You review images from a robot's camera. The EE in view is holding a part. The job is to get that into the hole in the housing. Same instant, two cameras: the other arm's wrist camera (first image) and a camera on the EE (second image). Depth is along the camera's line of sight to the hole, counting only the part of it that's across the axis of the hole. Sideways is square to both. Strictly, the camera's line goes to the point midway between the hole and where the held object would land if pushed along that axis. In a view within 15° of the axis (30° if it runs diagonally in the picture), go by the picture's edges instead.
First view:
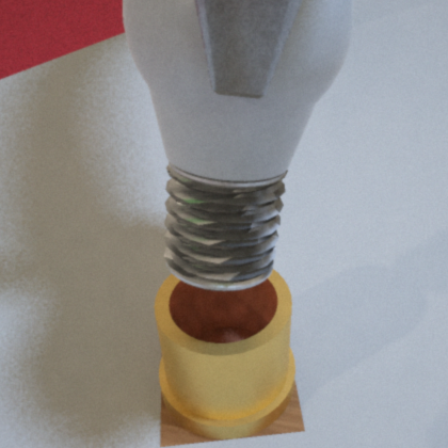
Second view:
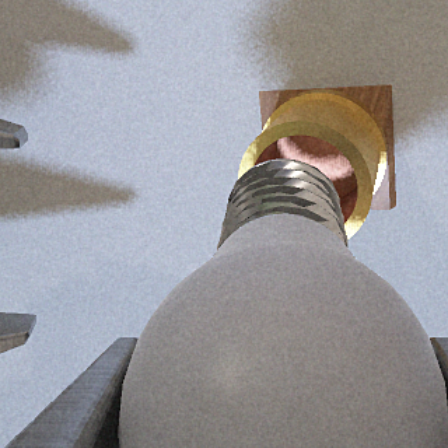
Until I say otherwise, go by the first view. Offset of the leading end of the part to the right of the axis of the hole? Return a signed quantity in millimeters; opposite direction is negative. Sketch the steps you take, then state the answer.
Leading end at (219, 263), hole at (223, 300)
Gap along the axis ≈ 14.5 mm
Pushed straight in, it lands at (222, 305)
Its miss has a component of 1.6 px to the left
Scale that way ≈ 4.0 px/mm
Offset = 1.6 / 4.0 = 0.4 mm
Answer: -0.4

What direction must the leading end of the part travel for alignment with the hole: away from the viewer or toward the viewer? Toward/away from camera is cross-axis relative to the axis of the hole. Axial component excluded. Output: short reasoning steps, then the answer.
The first view: leading end at (219, 263), hole at (223, 300)
The second view: leading end at (283, 207), hole at (303, 187)
Let g be the gap along the axis, d the offset away from the first view's camera, and s the offset to the right in the first view
s ≈ -0.4 mm
In the first view it looks 8.6 mm out along the axis: 0.68 g + 0.73 d = 8.6
In the second view it looks 6.2 mm out along the axis: 0.4 g - 0.46 d + 0.79 s = 6.2
Solving: g = 14.4 mm, d = -1.6 mm
Answer: Away

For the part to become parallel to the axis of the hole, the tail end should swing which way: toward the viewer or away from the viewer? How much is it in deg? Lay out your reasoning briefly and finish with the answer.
Leading end at (219, 263)
30 mm back along its center line: (229, 139)
If it were straight, that would be at (212, 153)
The difference has a component of 17.4 px away from the viewer
At about 2.63 px/mm, that's 17.4 / 2.63 = 6.6 mm
Its tail end leans asin(6.6 / 30) = 13° that way, so its leading end points toward the viewer
Answer: Toward, 13°
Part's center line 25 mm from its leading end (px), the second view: (283, 274)
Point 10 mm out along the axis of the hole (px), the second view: (295, 202)
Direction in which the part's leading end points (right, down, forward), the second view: [0.00, -0.33, 0.95]
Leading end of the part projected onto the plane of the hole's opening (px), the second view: (296, 185)

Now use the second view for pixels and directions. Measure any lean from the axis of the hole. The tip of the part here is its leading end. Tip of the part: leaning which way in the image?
Left
